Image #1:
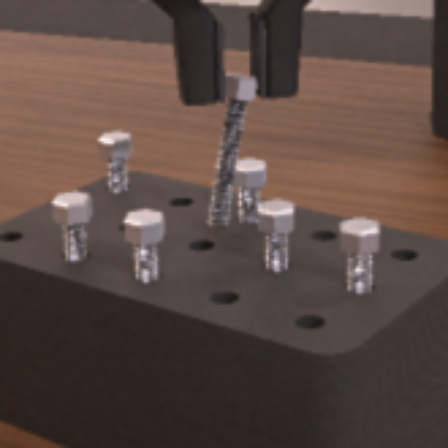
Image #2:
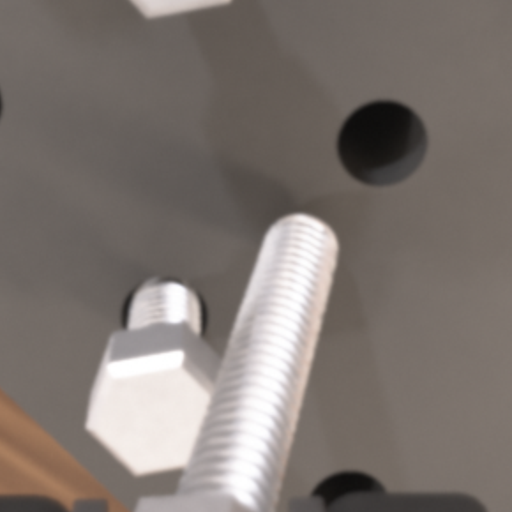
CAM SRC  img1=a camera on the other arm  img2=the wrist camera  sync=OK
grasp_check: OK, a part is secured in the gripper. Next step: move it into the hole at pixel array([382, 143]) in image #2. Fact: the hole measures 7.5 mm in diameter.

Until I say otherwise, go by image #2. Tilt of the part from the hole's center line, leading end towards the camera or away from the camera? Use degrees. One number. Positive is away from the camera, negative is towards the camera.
-3

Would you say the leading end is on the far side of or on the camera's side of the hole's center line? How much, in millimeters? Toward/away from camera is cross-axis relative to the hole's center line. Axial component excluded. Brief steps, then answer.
Image #2: leading end at (302, 245), hole at (382, 143)
Image #1: leading end at (217, 224), hole at (201, 245)
Let g be the gap along the axis, d the offset away from image #2's camera, and s the offset to the right in image #2
s ≈ -8.6 mm
In image #2 it looks 4.8 mm out along the axis: 0.34 g + 0.93 d + 0.12 s = 4.8
In image #1 it looks 5.9 mm out along the axis: 0.92 g + 0.34 d - 0.19 s = 5.9
Solving: g = 2.7 mm, d = 5.3 mm
=> 5.3 mm to the far side

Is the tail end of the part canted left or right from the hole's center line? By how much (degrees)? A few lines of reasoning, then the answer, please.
Leading end at (302, 245)
30 mm back along its center line: (230, 486)
If it were straight, that would be at (342, 442)
The difference has a component of 122.4 px left
At about 16.79 px/mm, that's 122.4 / 16.79 = 7.3 mm
Its tail end leans asin(7.3 / 30) = 14° that way, so its leading end points right
=> 14° left
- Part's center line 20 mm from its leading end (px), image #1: (228, 155)
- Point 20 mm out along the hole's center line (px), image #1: (198, 177)
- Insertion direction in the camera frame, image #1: [0.03, 0.94, 0.33]
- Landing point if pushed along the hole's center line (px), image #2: (299, 233)
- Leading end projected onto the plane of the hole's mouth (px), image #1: (217, 232)

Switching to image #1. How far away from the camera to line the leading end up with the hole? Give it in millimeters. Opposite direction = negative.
-9.0

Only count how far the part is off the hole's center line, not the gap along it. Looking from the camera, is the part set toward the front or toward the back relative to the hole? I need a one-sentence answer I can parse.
It is set toward the back.
